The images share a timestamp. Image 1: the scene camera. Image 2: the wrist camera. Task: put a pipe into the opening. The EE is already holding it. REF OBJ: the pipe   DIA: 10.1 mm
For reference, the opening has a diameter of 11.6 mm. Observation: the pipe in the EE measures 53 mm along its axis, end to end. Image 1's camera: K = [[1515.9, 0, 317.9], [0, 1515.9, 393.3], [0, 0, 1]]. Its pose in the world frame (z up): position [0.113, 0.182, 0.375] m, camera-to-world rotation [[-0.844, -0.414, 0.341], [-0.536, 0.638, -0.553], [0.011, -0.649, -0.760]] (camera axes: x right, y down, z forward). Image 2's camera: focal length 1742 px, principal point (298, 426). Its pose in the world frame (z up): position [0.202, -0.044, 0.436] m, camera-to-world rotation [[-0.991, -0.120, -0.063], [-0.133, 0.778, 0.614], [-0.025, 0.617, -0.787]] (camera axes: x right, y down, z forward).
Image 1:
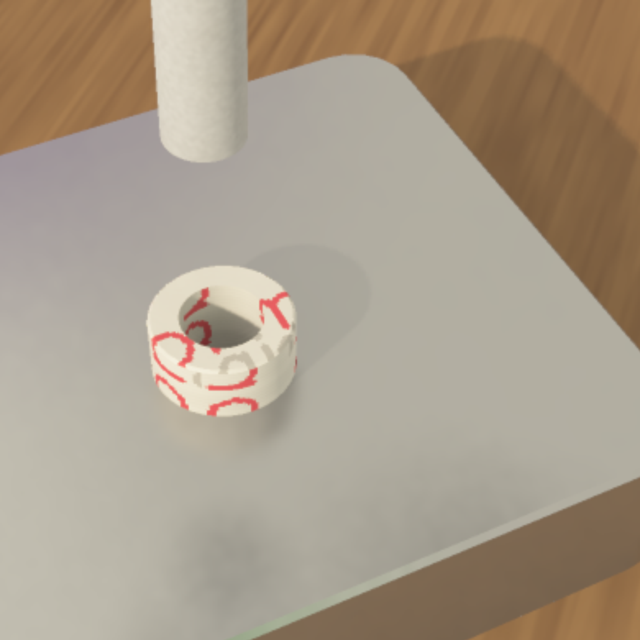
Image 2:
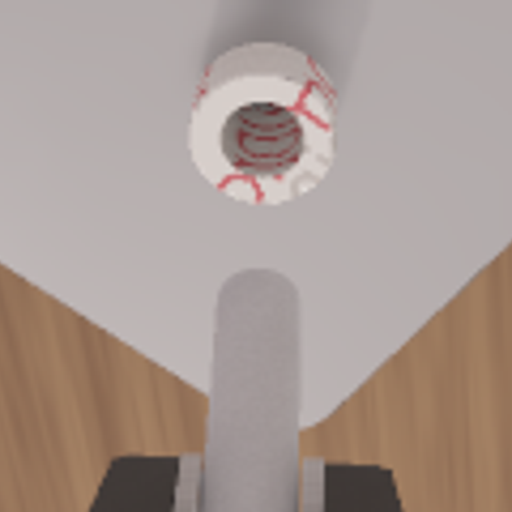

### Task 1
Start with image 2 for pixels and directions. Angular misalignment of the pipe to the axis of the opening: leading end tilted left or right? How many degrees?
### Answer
Left, 1°

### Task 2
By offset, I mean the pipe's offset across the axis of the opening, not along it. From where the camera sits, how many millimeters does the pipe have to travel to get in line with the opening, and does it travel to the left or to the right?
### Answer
1.1 mm, to the left

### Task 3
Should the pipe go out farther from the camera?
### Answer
No

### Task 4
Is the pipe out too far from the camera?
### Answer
Yes

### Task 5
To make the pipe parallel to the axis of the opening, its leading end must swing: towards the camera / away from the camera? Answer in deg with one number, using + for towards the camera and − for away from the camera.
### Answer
0

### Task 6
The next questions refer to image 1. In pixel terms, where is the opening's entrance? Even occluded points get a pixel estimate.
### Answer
(221, 316)

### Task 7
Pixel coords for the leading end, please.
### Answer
(204, 133)

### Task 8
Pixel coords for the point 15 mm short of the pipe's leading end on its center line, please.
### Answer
(200, 24)

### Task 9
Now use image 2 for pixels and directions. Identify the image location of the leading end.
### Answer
(258, 303)

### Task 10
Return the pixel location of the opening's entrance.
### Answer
(262, 140)

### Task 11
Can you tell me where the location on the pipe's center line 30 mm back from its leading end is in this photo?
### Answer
(251, 461)

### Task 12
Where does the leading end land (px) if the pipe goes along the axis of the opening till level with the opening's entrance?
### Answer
(269, 162)

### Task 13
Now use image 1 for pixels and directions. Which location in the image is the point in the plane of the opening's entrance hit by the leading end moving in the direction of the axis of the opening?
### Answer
(216, 335)

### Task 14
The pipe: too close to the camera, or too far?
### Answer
Too close

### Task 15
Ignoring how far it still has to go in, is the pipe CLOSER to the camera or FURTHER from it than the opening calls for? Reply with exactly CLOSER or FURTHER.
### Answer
CLOSER
